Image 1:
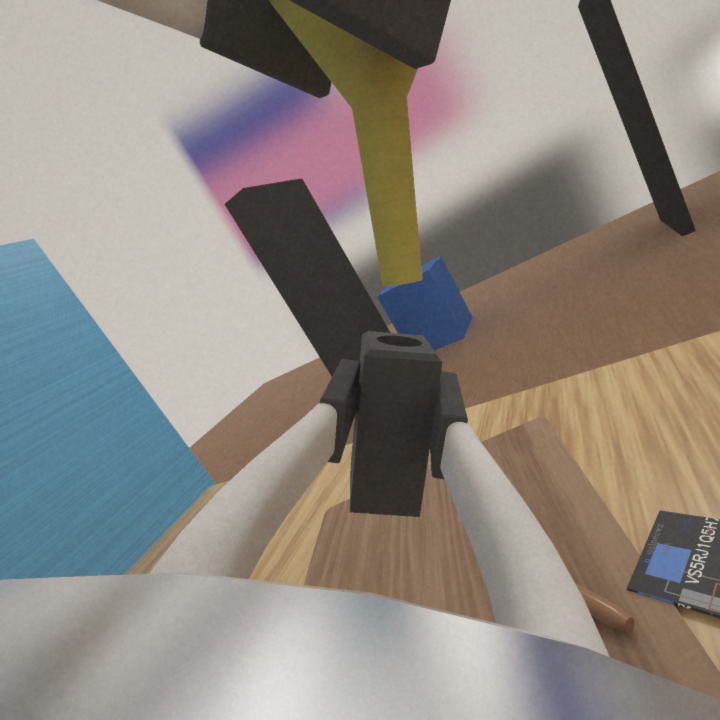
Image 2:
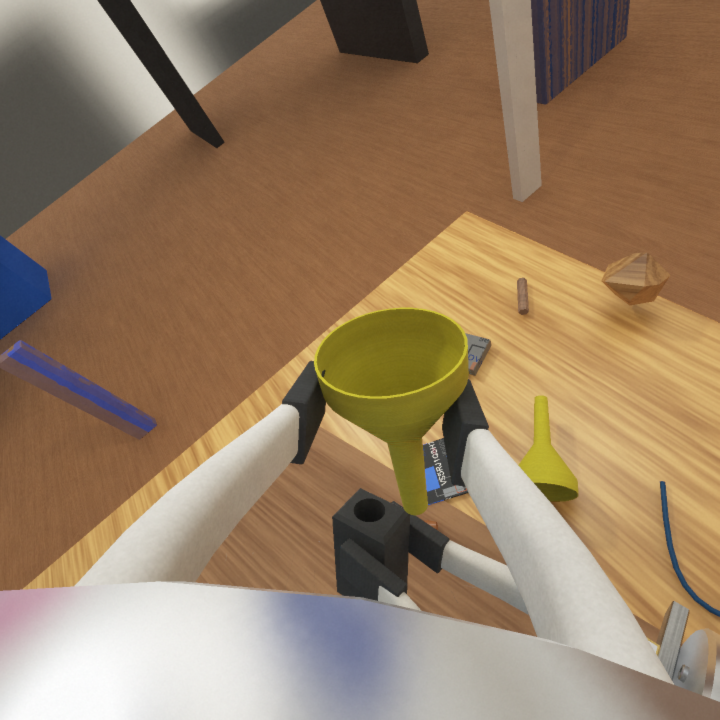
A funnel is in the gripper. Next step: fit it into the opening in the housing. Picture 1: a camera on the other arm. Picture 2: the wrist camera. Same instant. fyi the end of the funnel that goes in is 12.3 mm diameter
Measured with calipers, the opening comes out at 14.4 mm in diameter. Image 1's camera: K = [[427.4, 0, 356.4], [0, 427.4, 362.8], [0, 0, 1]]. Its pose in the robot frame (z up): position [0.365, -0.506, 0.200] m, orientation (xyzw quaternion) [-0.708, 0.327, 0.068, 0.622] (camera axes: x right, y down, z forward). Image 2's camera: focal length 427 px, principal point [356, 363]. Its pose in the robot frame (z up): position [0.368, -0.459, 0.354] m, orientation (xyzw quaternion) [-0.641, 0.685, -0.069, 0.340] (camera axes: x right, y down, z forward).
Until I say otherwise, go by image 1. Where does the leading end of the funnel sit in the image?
[402, 282]
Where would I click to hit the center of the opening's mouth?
[399, 340]
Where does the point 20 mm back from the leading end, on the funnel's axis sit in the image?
[391, 196]
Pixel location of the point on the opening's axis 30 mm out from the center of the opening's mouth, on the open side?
[410, 241]
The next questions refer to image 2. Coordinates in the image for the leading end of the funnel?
[415, 504]
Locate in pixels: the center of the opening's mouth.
[369, 509]
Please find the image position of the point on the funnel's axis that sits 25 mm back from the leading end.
[408, 462]
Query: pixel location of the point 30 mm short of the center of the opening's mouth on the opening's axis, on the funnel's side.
[368, 456]
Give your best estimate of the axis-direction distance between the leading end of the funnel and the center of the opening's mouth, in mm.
20.2
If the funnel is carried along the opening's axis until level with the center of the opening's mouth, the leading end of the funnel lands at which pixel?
[413, 541]
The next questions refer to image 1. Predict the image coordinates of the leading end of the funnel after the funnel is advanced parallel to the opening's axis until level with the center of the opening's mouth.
[393, 361]
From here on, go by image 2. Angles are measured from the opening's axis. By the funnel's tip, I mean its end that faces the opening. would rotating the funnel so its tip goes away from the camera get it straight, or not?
no
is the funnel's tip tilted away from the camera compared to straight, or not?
yes
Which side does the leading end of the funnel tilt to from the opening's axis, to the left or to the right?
Right
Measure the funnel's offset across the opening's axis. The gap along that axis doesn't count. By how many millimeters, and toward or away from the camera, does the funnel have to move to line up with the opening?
16.2 mm away from the camera.
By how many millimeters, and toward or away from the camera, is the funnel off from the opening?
16.2 mm toward the camera.
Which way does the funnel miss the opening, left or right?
right
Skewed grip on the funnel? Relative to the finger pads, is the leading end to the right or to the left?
Right
